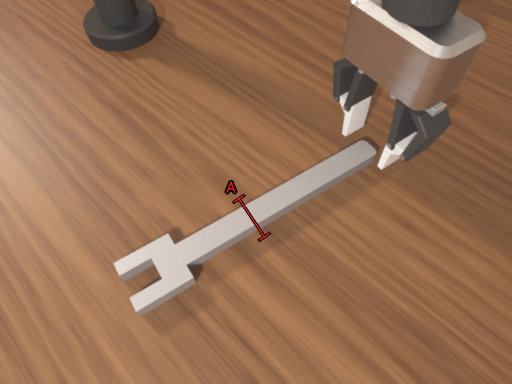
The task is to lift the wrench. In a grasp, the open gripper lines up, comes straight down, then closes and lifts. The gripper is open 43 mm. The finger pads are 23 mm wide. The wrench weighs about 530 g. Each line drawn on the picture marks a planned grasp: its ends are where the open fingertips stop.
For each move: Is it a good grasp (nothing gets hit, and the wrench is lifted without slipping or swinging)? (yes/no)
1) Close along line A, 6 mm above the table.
yes
